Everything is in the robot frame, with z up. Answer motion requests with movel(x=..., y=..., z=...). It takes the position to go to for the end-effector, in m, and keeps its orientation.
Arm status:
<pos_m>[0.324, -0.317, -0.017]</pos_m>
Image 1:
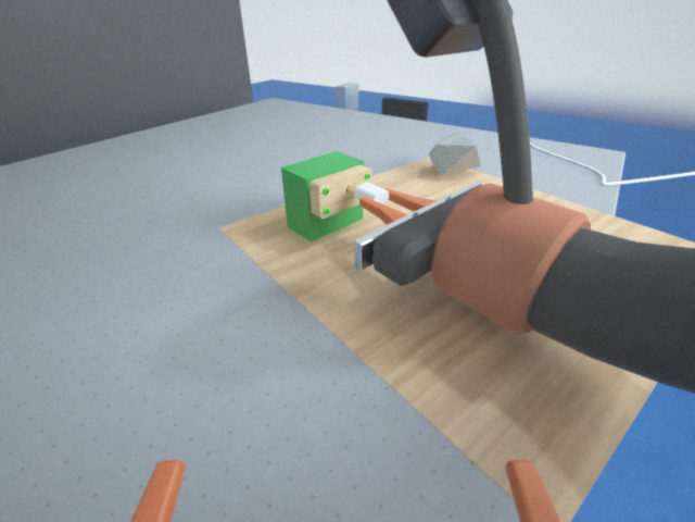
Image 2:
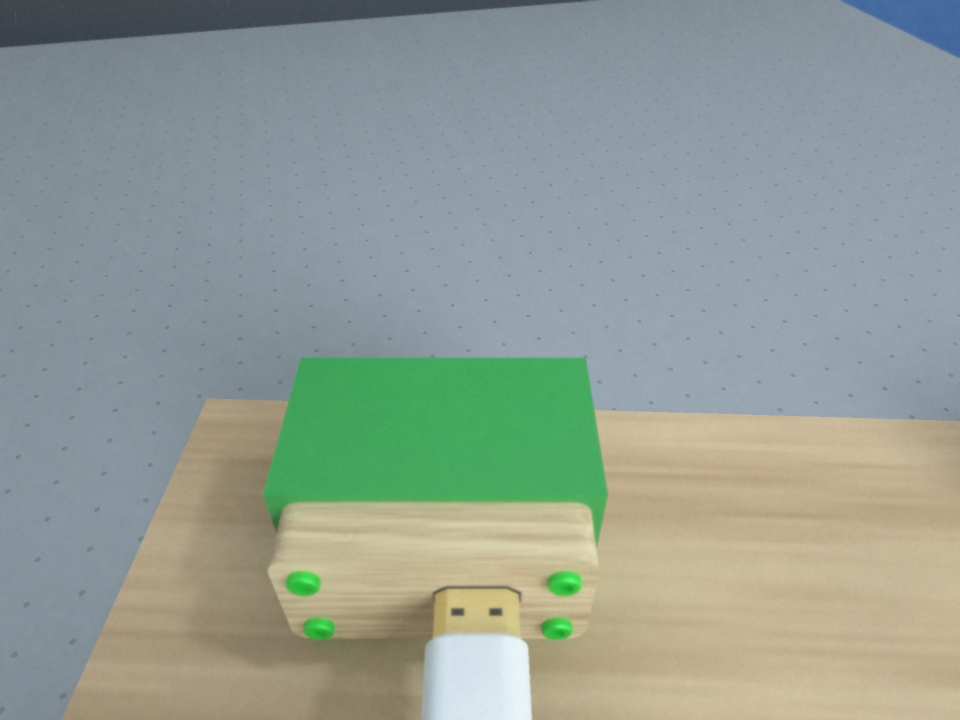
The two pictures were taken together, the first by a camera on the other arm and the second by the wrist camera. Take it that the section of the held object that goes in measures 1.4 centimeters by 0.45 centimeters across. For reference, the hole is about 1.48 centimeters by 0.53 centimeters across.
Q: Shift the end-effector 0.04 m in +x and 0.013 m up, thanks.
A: movel(x=0.364, y=-0.317, z=-0.004)
